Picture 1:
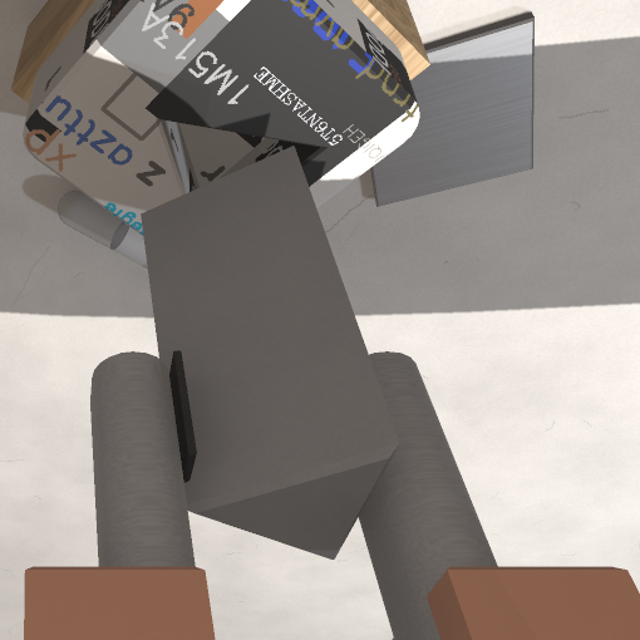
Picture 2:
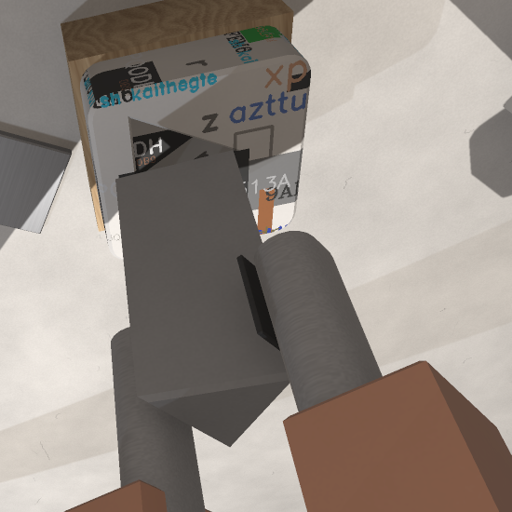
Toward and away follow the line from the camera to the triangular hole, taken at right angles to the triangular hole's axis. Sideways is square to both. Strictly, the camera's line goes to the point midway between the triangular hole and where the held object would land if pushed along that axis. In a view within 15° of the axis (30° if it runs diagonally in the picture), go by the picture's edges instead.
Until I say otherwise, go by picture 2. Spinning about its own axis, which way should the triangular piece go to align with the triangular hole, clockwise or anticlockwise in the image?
It should go clockwise.

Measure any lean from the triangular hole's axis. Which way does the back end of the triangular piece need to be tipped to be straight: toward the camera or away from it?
The back end needs to be tipped toward the camera.

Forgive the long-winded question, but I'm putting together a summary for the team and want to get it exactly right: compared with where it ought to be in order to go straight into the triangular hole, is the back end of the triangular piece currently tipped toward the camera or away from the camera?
Away

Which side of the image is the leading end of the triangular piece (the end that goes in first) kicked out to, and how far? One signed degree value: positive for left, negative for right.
-6°

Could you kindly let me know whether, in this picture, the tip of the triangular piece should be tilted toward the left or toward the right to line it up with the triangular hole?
The tip should be tilted toward the left.
